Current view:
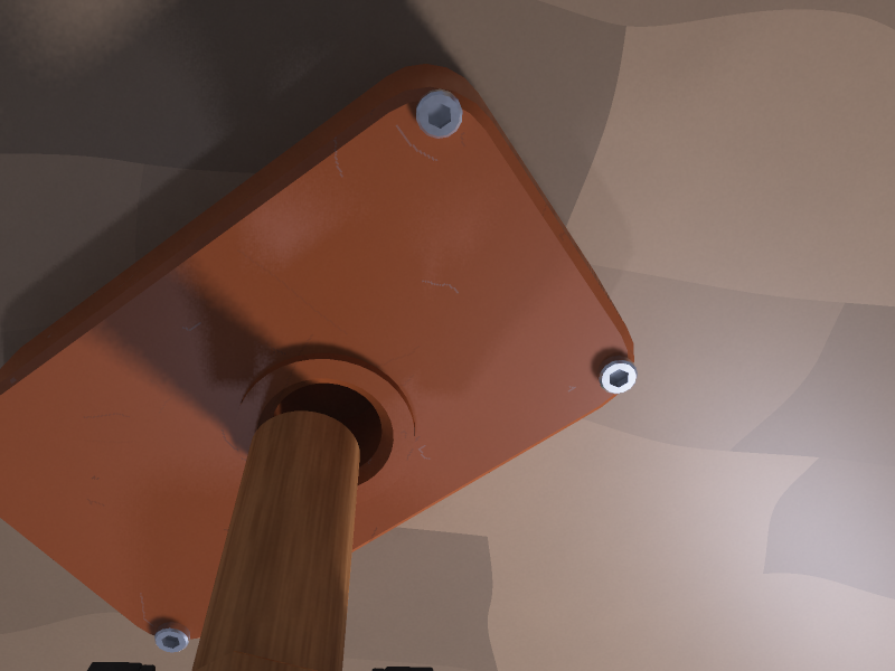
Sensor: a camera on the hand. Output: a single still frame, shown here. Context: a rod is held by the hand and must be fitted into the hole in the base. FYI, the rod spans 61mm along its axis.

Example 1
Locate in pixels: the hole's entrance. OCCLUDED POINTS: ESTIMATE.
(325, 437)

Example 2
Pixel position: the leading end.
(305, 453)

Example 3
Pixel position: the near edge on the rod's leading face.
(312, 411)

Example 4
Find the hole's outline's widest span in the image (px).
112 px

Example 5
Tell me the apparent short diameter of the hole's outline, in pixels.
92 px

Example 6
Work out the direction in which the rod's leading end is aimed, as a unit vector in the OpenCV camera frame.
[-0.04, -0.55, 0.84]

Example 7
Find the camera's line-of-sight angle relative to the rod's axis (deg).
42 degrees

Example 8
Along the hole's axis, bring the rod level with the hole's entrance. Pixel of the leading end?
(307, 443)

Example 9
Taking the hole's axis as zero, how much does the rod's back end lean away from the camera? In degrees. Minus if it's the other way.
6

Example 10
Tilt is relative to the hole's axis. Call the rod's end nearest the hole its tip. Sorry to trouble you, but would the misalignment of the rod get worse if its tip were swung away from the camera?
No

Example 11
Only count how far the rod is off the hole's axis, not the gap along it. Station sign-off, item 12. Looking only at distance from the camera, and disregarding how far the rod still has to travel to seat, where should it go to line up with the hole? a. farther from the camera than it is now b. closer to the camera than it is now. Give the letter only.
b
